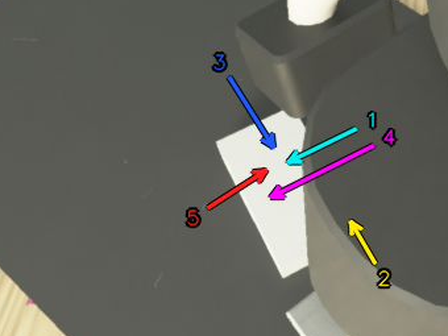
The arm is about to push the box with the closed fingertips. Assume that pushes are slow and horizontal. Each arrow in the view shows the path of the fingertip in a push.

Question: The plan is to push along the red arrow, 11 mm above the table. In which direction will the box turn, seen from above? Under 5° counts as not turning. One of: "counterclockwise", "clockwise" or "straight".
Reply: clockwise
